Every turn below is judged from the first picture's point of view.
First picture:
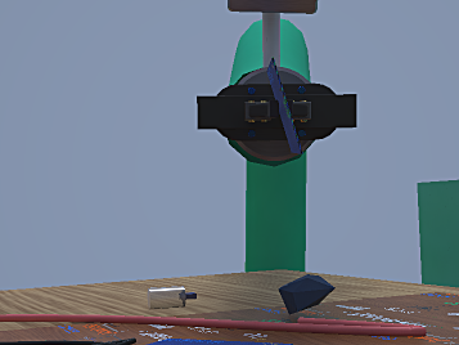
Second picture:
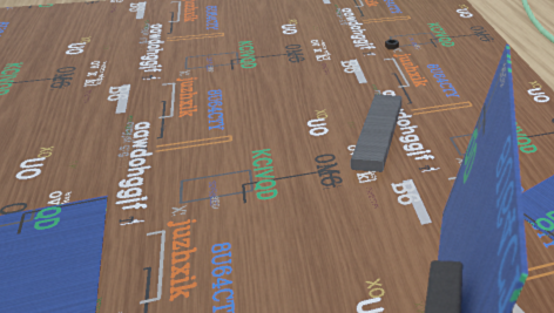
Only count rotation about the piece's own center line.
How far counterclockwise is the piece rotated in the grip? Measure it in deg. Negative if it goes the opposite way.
16
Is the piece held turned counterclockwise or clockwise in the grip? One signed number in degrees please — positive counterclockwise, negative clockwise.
16
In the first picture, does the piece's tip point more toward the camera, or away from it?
toward
